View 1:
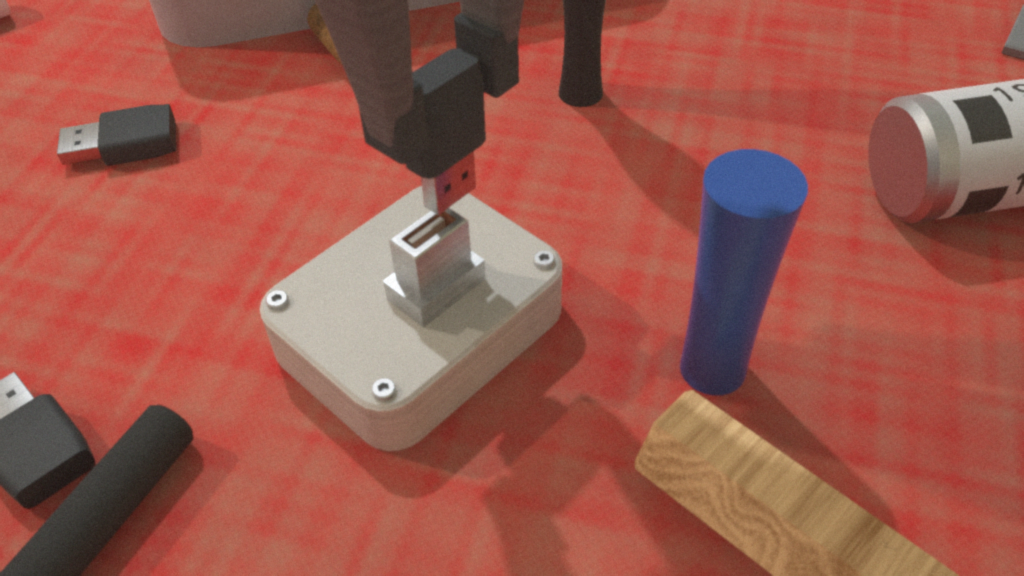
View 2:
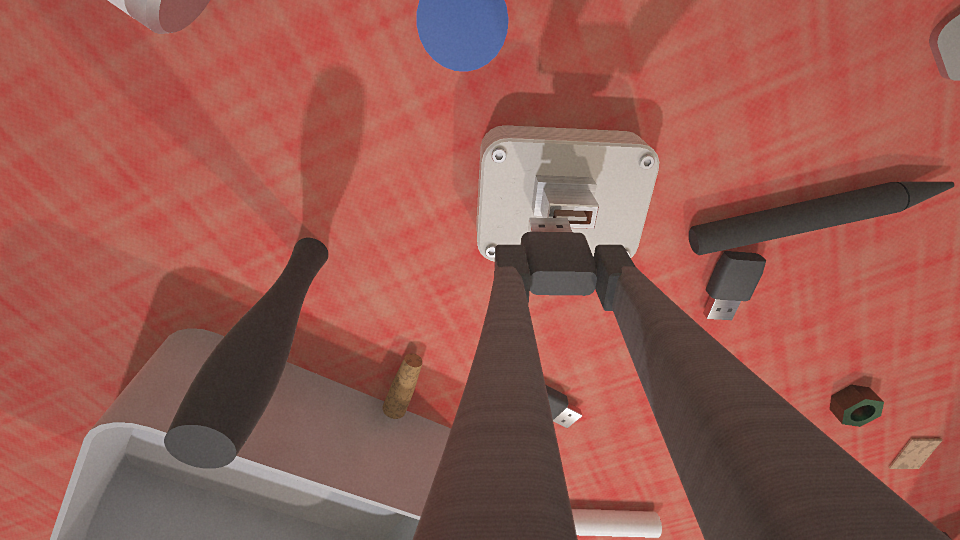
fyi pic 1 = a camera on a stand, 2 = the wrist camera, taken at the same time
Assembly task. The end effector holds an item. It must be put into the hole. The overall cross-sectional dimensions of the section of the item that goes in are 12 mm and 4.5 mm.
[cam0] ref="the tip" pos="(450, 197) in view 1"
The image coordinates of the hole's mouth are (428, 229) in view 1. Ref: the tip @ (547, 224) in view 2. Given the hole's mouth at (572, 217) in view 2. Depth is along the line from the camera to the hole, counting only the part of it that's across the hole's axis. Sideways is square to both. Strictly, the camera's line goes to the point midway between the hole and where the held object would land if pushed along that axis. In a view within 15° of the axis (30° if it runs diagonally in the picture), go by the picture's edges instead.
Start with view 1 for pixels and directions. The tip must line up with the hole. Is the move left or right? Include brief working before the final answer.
Tip at (450, 197), hole at (428, 229)
Gap along the axis ≈ 2.8 mm
Pushed straight in, it lands at (451, 206)
Its miss has a component of 24.9 px right
Scale that way ≈ 4.63 px/mm
Offset = 24.9 / 4.63 = 5.4 mm
Answer: left
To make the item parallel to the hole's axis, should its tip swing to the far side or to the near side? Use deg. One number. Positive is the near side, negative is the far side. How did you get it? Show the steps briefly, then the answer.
Tip at (450, 197)
30 mm back along its center line: (440, 80)
If it were straight, that would be at (438, 83)
The difference has a component of 3.2 px to the far side
At about 3.12 px/mm, that's 3.2 / 3.12 = 1.0 mm
Its back end leans asin(1.0 / 30) = 2° that way, so its tip points to the near side
Answer: -2
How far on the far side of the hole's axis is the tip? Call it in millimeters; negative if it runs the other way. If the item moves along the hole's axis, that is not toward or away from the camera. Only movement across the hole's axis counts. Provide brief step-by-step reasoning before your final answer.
View 1: tip at (450, 197), hole at (428, 229)
View 2: tip at (547, 224), hole at (572, 217)
Let g be the gap along the axis, d the offset away from view 1's camera, and s the offset to the right in view 1
s ≈ 5.4 mm
In view 1 it looks 6.2 mm out along the axis: 0.71 g + 0.7 d - 0.01 s = 6.2
In view 2 it looks -7.7 mm across the axis (right is positive): -0.94 d - 0.35 s = -7.7
Solving: g = 2.7 mm, d = 6.2 mm
Answer: +6.2
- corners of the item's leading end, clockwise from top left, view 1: (423, 207), (461, 179), (476, 188), (438, 216)
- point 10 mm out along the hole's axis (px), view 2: (579, 231)
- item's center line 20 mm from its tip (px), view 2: (556, 258)
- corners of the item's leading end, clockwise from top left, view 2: (528, 217), (567, 217), (566, 230), (527, 230)
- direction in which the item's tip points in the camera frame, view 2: [0.00, -0.54, 0.84]
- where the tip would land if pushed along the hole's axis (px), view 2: (546, 220)
